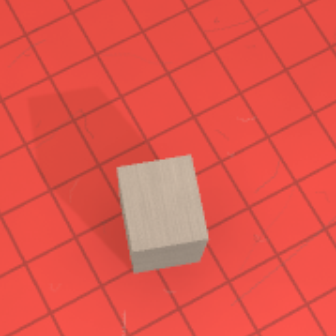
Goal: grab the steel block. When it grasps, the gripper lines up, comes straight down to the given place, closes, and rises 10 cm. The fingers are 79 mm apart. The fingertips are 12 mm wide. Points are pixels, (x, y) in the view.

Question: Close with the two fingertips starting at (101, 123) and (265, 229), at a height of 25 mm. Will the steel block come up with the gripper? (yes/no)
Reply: no
